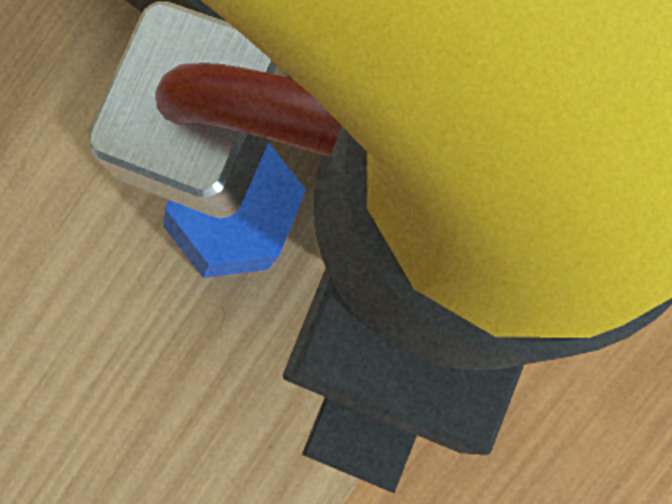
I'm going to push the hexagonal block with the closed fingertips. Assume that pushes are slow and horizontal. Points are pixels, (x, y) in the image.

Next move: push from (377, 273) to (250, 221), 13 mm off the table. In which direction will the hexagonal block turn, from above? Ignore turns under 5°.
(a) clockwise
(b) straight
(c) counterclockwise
b

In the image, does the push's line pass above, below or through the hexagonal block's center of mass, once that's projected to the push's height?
Through it

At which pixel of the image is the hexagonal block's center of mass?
(231, 208)

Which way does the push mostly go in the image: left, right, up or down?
left
